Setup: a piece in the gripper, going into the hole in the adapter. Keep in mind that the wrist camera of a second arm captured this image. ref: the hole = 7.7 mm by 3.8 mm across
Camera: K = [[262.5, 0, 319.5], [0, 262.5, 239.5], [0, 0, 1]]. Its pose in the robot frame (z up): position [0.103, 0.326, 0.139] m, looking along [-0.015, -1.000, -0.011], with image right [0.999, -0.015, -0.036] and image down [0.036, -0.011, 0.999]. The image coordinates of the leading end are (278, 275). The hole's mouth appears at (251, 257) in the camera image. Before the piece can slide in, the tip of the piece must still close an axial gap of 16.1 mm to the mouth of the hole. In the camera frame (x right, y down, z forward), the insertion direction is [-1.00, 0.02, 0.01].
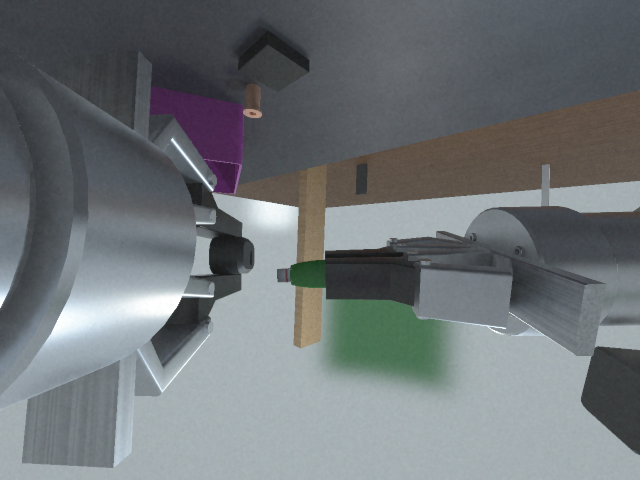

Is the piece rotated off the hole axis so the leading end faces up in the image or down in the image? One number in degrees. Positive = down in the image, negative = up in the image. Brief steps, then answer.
Leading end at (278, 275)
20 mm back along its center line: (316, 274)
If it were straight, that would be at (317, 274)
The difference has a component of 1.1 px up in the image
At about 2.0 px/mm, that's 1.1 / 2.0 = 0.6 mm
Its tail end leans asin(0.6 / 20) = 2° that way, so its leading end points down in the image
Answer: 2

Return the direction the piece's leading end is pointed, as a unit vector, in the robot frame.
[-0.98, -0.19, 0.10]

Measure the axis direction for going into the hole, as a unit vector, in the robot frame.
[-1.00, 0.00, 0.05]

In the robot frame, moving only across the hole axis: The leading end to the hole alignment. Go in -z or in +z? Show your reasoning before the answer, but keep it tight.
Move down in the image ≈ -9.7 mm, along [0.05, 0.08, 0.99]
Move away from the camera ≈ 7.7 mm, along [0.00, -1.00, 0.08]
z: -9.7 × 0.99 + 7.7 × 0.08 = -9.0 mm
Answer: -z

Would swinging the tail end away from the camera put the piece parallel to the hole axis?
yes

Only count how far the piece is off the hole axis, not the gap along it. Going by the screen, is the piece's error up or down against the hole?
The error is down on the screen.

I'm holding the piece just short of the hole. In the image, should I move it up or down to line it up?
up

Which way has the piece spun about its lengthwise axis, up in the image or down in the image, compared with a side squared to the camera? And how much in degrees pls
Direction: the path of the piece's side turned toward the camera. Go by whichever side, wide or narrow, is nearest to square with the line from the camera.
Hard to tell from this view: somewhere between 11 deg up and 23 deg down. I'd look again from closer, or from another side.

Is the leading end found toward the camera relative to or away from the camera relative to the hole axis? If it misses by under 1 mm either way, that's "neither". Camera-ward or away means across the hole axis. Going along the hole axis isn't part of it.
toward

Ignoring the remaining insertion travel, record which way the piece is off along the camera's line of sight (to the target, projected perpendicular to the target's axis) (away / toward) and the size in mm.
Toward, 7.7 mm

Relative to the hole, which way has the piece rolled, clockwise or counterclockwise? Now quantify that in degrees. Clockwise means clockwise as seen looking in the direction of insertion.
Can't tell exactly from this view: somewhere between 23 deg clockwise and 11 deg counterclockwise. I'd look again from closer, or from another side.

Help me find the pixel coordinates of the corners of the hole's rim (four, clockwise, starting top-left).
(250, 250), (252, 250), (252, 264), (250, 264)

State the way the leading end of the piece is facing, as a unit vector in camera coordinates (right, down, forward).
[-0.98, 0.06, 0.20]

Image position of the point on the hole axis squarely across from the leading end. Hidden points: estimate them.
(280, 257)

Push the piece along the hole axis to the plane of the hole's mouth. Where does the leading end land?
(246, 276)
